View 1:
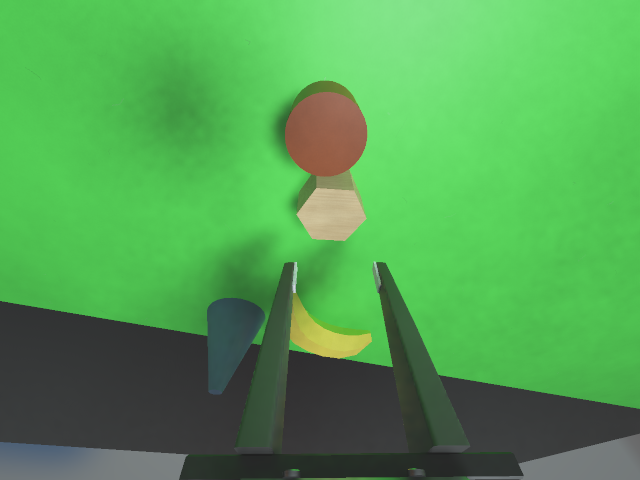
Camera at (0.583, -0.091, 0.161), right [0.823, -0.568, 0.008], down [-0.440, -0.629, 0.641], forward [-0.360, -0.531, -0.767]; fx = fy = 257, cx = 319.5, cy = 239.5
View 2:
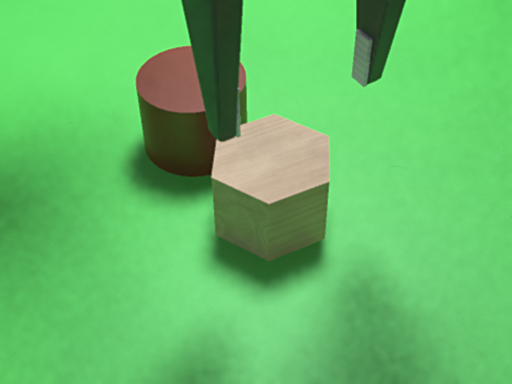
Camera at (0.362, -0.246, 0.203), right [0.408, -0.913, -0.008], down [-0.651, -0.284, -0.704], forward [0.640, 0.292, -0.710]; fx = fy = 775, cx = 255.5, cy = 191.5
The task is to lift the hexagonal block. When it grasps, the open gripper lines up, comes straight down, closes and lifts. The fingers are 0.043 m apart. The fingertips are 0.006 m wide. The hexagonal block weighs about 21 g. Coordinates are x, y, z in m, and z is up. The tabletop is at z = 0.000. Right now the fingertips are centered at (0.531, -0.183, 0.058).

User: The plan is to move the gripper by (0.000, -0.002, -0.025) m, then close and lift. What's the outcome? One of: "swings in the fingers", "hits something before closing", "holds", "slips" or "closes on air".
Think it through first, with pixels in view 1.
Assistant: Open fingertips: (300, 239) and (367, 239)
Their height above the table: 0.033 m
Way in: clear.
Between the pads: nothing. They close 0.005 m short of it.
Answer: closes on air

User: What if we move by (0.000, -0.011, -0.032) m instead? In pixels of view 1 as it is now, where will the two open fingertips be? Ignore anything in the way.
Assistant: (310, 241) and (372, 241)

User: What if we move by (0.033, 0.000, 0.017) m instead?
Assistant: (350, 262) and (441, 262)
